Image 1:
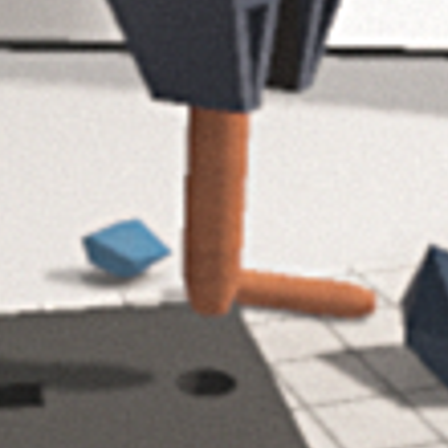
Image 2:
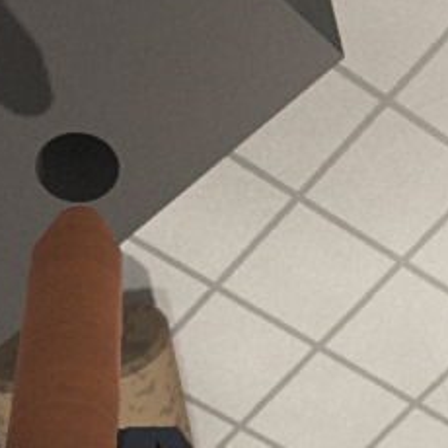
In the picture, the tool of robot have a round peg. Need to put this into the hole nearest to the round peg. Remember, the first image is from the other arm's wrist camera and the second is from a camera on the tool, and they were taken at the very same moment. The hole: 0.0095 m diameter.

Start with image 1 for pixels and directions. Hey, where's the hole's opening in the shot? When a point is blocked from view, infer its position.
(206, 382)
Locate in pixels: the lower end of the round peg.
(209, 308)
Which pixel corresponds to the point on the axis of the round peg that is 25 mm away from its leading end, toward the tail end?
(217, 148)
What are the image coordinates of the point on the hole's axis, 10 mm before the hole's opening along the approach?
(207, 323)
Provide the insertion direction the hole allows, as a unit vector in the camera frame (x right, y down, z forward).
[-0.01, 0.94, 0.35]
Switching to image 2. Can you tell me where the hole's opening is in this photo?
(77, 168)
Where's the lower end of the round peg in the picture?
(79, 227)
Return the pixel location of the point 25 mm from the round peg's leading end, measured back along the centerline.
(65, 407)
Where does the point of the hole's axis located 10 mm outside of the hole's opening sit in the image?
(69, 221)
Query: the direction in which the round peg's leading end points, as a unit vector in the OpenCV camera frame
[-0.08, -0.42, 0.90]
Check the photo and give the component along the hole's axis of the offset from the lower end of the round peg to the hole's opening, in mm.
11.8 mm
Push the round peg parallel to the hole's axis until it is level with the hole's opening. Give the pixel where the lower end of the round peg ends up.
(88, 163)
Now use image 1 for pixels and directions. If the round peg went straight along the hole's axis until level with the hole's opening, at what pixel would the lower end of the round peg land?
(208, 378)
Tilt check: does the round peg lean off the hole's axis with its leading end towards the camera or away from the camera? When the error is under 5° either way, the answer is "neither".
neither
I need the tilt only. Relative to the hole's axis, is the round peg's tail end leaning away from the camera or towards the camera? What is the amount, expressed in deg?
Away, 2°
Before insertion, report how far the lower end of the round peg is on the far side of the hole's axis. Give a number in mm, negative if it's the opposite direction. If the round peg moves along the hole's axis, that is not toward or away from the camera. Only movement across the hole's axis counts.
1.4
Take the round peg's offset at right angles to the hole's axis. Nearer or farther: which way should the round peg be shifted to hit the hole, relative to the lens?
Nearer
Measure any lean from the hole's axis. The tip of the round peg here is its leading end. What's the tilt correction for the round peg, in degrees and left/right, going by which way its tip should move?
2° right
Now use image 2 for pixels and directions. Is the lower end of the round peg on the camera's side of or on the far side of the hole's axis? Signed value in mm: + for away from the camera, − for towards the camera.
-0.7
